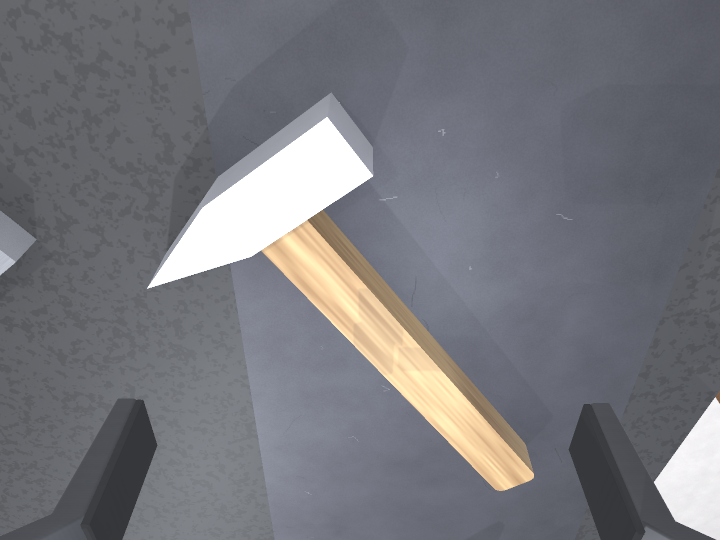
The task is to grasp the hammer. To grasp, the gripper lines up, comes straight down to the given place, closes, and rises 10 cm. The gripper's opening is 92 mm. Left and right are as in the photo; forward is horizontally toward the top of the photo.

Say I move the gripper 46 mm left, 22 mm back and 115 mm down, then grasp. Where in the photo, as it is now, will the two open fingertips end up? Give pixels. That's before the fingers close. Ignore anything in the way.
[139, 235] and [365, 237]

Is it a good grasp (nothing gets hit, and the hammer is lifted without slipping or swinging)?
Yes.

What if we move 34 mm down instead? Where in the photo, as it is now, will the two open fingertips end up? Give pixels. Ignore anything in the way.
[191, 322] and [536, 325]

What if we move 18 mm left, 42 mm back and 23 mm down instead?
[145, 453] and [458, 456]

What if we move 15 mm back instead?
[164, 464] and [561, 469]

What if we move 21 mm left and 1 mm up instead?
[54, 425] and [480, 429]

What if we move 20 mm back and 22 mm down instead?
[192, 408] and [534, 412]

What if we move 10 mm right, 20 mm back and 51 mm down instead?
[247, 336] and [543, 339]

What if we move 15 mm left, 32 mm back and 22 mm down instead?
[146, 435] and [472, 439]
